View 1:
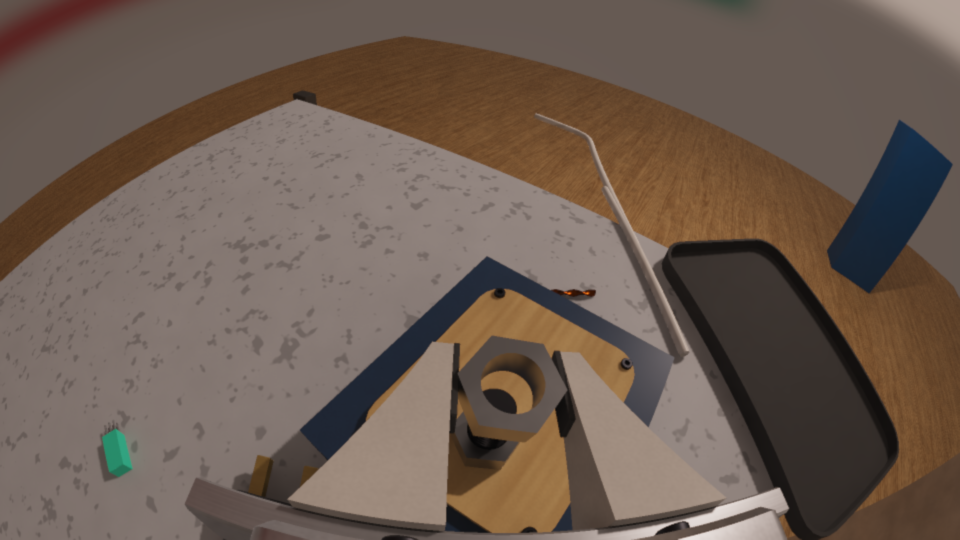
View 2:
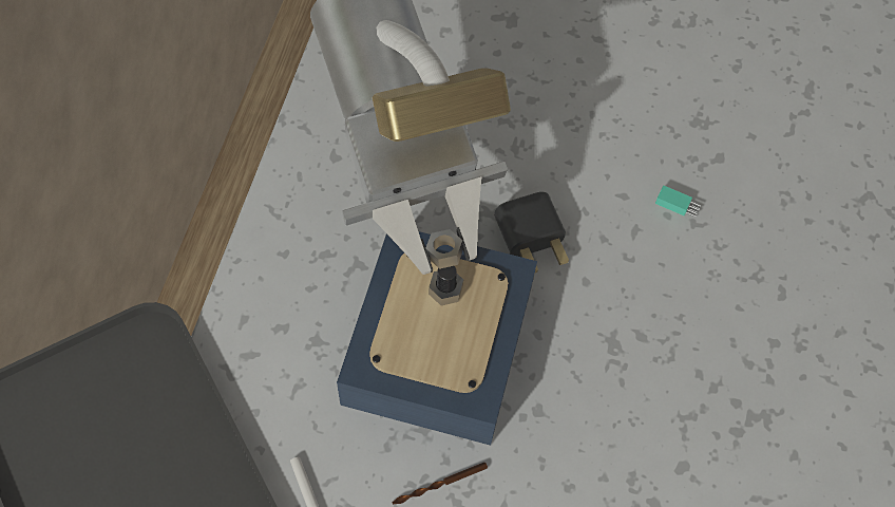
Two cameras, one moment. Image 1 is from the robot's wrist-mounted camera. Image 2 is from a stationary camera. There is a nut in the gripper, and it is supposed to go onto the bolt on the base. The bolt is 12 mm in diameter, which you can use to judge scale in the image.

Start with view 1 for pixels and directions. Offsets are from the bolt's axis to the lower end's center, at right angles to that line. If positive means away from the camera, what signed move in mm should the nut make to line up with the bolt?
+4.1 mm
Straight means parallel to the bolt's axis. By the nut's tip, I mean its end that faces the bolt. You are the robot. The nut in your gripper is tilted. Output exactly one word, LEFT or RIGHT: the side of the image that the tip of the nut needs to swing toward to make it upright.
RIGHT
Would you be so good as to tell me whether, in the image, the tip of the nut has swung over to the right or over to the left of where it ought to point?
It has swung 5° over to the left.
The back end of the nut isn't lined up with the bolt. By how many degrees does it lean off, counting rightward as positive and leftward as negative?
+5°
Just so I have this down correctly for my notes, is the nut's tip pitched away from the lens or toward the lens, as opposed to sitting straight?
Away
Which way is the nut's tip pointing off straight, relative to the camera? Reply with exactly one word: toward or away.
away
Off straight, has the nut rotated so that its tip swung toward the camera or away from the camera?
Away from the camera
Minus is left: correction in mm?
-1.4 mm
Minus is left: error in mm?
1.4 mm
